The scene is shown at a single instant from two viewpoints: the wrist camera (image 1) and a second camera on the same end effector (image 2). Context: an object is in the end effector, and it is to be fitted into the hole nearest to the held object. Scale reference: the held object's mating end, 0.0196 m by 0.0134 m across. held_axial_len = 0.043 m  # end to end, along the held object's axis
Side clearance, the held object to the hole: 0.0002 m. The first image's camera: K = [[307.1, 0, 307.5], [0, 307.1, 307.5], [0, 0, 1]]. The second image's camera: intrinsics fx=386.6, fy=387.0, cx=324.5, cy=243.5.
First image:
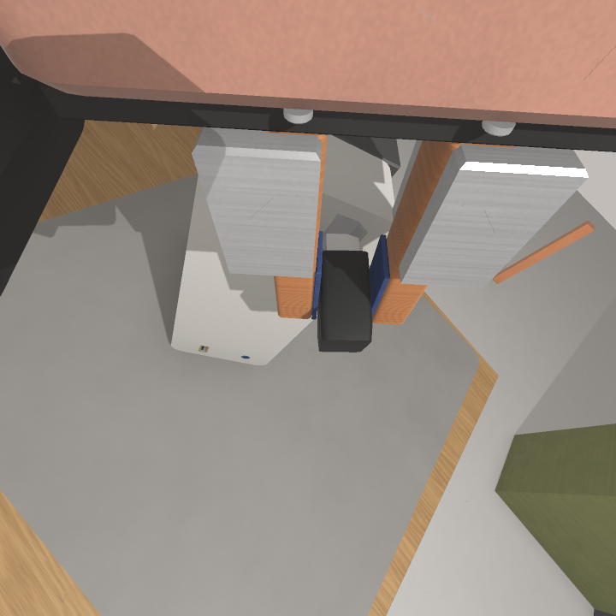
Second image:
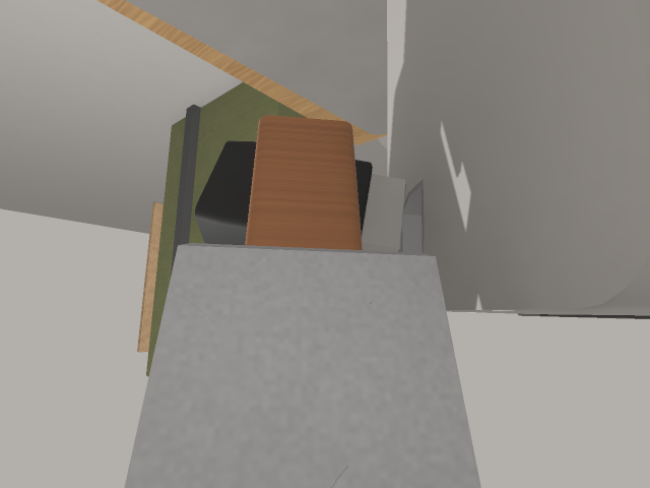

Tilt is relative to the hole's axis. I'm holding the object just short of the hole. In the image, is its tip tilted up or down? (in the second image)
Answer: Down
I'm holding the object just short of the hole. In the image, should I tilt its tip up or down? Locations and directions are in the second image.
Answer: Up
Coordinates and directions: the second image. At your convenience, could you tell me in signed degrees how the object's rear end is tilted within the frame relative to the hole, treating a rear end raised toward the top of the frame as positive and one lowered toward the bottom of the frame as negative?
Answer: +7.8°
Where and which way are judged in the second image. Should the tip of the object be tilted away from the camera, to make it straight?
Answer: Yes
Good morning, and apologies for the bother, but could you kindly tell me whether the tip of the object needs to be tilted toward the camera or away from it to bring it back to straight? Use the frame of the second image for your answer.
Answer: Away
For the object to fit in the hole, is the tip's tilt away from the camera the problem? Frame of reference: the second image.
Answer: No
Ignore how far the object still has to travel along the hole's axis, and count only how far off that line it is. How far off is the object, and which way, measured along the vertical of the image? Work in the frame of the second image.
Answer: 1.3 mm toward the top
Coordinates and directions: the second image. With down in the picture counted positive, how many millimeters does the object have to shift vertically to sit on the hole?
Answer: 1.3 mm
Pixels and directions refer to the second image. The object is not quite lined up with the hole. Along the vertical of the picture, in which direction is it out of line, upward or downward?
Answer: Upward
